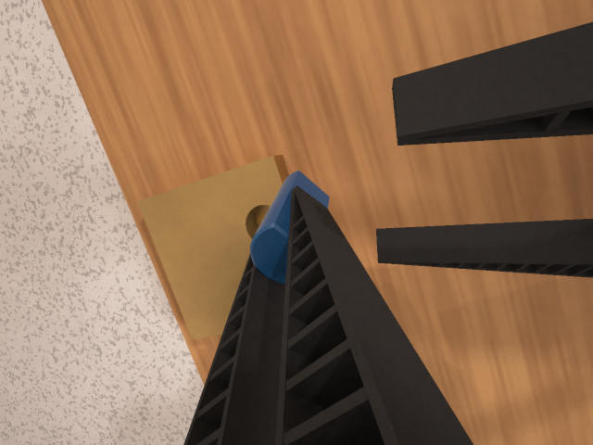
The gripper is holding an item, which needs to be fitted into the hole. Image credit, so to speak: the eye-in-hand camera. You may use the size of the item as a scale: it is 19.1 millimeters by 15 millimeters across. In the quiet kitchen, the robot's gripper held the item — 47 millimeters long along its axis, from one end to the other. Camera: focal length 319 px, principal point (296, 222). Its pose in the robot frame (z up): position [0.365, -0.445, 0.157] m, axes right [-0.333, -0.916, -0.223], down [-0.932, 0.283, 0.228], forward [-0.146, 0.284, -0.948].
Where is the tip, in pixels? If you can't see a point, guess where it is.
(305, 192)
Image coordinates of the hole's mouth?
(265, 225)
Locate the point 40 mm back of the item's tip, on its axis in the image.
(288, 243)
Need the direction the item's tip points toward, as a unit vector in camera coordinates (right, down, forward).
[0.14, -0.44, 0.89]
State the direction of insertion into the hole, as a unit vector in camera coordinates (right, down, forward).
[0.22, -0.23, 0.95]
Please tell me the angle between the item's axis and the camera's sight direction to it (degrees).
21.9°
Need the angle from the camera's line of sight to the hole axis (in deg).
23.2°
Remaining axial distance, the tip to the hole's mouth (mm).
18.4 mm
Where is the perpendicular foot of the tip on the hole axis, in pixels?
(251, 235)
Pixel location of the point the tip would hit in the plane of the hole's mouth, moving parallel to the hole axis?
(313, 187)
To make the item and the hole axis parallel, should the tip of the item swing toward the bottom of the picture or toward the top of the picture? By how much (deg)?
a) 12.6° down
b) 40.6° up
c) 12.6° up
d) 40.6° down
a
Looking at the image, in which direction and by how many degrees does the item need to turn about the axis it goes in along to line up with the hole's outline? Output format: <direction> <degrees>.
clockwise 29.9
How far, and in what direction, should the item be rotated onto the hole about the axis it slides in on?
29.9 degrees clockwise
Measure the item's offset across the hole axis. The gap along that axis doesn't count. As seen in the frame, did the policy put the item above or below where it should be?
Above
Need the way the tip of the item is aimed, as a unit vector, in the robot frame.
[0.23, 0.00, -0.97]
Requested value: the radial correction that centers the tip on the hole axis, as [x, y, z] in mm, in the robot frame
[-10.0, 28.3, 0.0]
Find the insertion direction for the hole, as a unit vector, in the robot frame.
[0.00, 0.00, -1.00]
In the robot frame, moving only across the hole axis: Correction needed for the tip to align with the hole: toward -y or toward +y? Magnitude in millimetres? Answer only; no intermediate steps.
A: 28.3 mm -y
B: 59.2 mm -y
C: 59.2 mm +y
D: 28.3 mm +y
D
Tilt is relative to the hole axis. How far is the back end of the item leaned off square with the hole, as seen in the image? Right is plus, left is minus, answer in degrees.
4.3°
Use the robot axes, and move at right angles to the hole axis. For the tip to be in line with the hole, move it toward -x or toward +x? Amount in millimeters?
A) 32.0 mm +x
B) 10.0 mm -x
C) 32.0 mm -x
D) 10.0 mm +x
B
